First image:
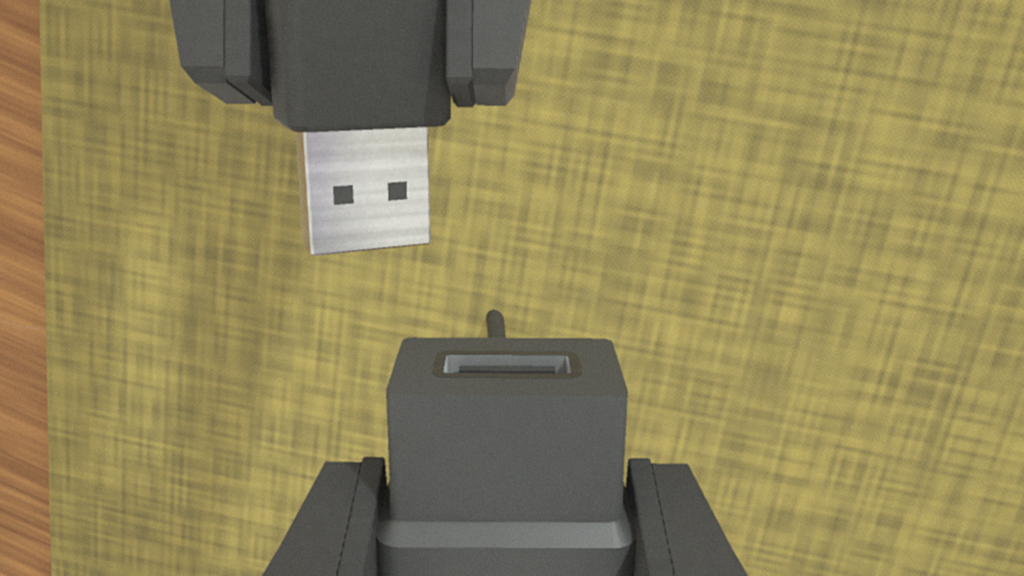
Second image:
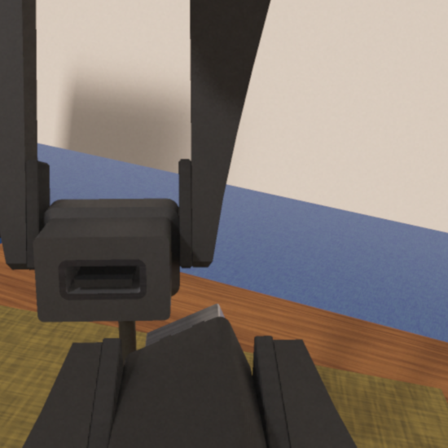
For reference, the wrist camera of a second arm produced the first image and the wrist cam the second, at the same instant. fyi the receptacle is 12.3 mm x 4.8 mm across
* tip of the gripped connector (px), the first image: [367, 245]
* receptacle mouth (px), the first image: [507, 364]
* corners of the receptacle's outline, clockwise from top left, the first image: [446, 354], [567, 355], [570, 374], [443, 373]
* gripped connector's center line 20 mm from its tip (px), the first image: [358, 36]
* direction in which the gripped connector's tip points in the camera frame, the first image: [-0.01, 0.95, 0.30]
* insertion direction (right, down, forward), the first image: [-0.01, 0.95, 0.30]
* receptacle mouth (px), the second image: [102, 279]
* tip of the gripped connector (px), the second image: [187, 330]
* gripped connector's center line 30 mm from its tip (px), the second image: [188, 436]
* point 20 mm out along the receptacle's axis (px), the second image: [86, 327]
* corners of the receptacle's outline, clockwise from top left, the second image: [64, 266], [139, 265], [140, 292], [66, 293]
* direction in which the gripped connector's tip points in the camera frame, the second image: [-0.03, -0.24, 0.97]
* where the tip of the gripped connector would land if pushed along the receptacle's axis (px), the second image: [187, 304]
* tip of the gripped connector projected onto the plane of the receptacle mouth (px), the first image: [371, 346]
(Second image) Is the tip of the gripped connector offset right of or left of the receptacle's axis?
right
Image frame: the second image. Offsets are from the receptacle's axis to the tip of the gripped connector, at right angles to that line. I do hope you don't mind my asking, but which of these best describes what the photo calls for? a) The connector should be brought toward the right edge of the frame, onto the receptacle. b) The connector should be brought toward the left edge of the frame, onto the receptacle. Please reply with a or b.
b
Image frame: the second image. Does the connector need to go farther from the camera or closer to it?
Closer to the camera, by 2 mm.
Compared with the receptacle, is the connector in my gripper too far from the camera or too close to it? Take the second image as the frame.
It's too far from the camera.
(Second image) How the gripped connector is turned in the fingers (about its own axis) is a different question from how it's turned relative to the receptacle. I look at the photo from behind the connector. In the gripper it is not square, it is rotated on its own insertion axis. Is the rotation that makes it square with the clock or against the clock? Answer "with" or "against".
with
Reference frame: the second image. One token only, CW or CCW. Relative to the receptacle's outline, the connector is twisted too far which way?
CCW
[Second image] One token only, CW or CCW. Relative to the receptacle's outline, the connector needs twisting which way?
CW
